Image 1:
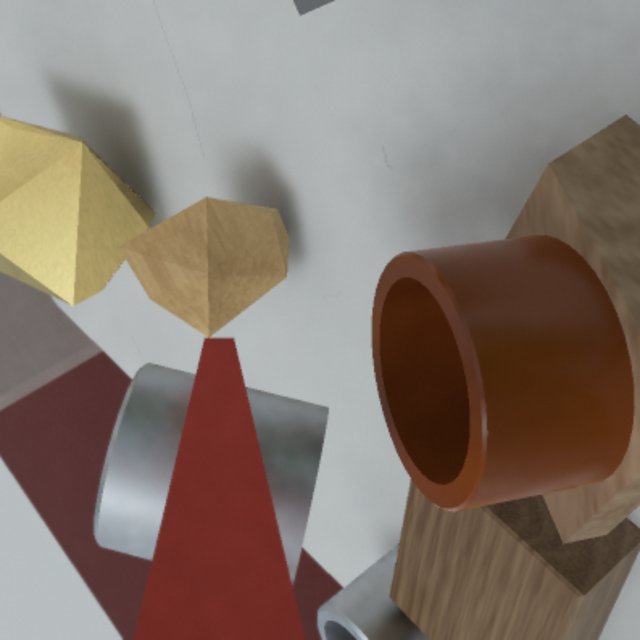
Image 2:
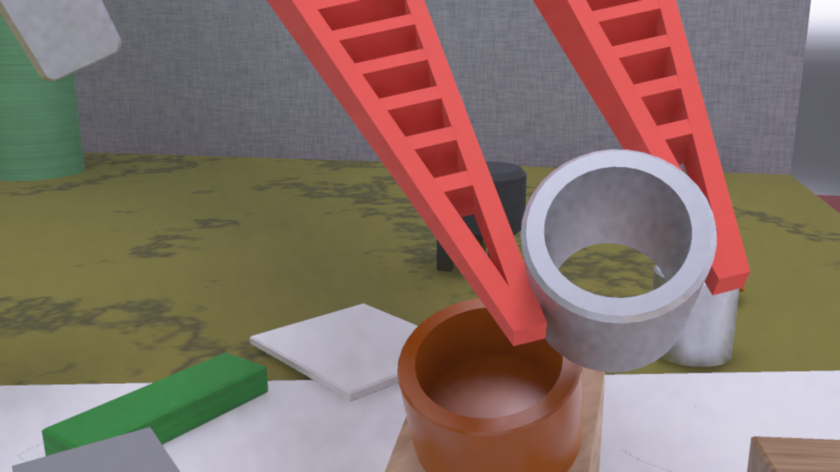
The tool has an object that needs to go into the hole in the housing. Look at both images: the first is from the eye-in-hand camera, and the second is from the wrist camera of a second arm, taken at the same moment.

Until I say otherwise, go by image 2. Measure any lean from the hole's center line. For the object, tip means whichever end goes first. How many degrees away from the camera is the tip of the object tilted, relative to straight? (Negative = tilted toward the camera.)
28°
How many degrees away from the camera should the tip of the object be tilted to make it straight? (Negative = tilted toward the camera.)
-28°
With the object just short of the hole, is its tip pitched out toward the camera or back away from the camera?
Back away from the camera
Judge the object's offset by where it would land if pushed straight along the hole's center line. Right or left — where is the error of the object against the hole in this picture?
Right
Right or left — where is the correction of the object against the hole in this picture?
Left
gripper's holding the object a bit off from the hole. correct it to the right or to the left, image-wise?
to the left
